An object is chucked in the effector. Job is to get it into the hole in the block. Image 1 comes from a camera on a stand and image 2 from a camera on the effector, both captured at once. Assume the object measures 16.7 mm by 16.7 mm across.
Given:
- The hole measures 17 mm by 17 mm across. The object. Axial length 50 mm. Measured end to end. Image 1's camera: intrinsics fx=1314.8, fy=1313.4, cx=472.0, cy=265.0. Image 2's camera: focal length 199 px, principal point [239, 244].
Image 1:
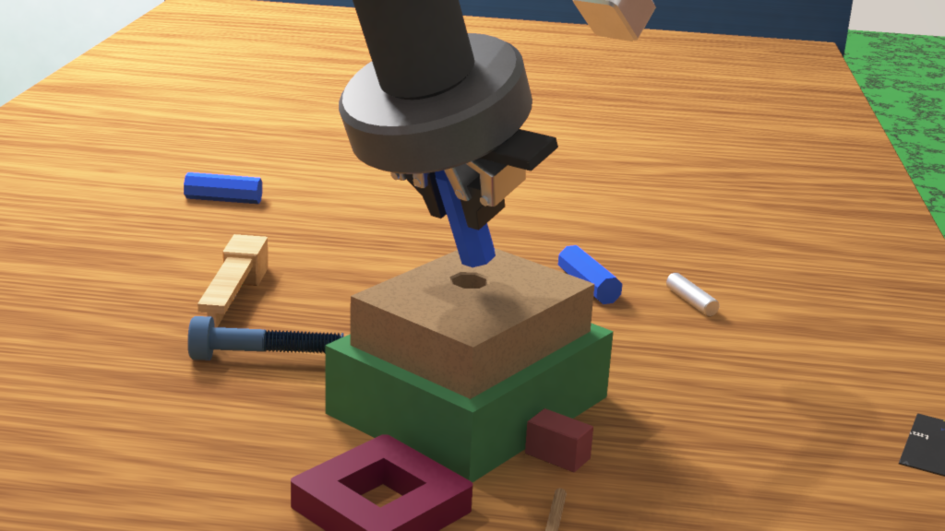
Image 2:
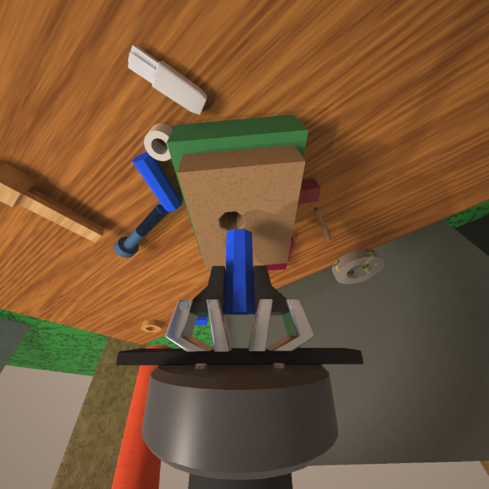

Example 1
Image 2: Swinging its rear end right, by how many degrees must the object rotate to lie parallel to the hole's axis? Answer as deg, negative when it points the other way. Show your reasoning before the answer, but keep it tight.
Tip at [239, 234]
50 mm back along its center line: [239, 312]
If it were straight, that would be at [246, 303]
The difference has a component of 7.3 px left
At about 1.87 px/mm, that's 7.3 / 1.87 = 3.9 mm
Its rear end leans asin(3.9 / 50) = 4° that way, so its tip points right
=> 4
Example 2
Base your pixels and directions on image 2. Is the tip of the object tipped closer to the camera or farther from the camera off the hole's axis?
closer
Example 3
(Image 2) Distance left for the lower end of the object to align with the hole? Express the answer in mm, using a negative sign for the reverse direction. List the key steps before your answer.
Tip at [239, 234], hole at [232, 222]
Gap along the axis ≈ 14.1 mm
Pushed straight in, it lands at [237, 221]
Its miss has a component of 6.0 px right
Scale that way ≈ 1.38 px/mm
Offset = 6.0 / 1.38 = 4.3 mm
=> 4.3
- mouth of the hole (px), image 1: [469, 280]
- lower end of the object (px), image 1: [478, 256]
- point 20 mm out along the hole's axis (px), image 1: [471, 242]
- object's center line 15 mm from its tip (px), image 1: [470, 231]
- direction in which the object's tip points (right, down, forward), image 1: [0.23, 0.78, 0.58]
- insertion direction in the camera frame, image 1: [-0.05, 0.91, 0.40]
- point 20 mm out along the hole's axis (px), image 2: [233, 241]
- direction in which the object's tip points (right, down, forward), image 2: [0.00, -0.91, 0.41]
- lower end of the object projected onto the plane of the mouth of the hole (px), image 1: [476, 282]
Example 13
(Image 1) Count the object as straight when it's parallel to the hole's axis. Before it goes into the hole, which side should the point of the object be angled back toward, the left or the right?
It should be angled back toward the left.
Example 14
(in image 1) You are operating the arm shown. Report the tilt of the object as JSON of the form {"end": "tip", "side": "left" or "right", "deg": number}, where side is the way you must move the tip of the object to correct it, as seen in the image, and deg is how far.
{"end": "tip", "side": "left", "deg": 16}
